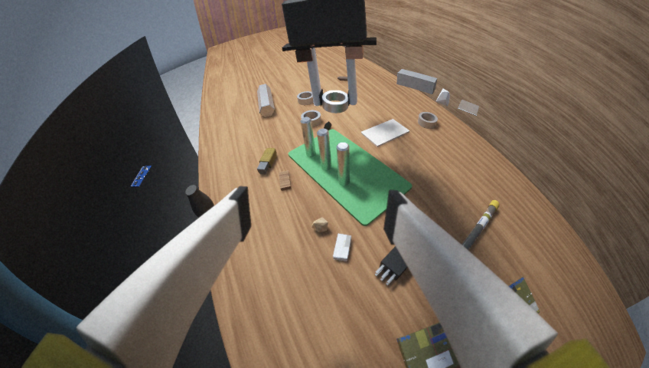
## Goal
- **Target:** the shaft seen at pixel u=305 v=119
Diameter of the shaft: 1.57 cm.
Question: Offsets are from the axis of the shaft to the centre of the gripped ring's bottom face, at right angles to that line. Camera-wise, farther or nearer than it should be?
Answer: Farther
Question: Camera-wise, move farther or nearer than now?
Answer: Nearer
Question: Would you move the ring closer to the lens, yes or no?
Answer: Yes
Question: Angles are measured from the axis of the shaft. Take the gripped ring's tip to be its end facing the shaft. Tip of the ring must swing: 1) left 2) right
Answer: 2
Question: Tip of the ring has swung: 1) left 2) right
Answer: 1
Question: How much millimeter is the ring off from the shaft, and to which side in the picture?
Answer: 43.4 mm to the right
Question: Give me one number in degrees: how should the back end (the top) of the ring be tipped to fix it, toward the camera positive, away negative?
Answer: -4°
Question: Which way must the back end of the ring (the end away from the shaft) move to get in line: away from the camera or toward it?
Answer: Away from the camera
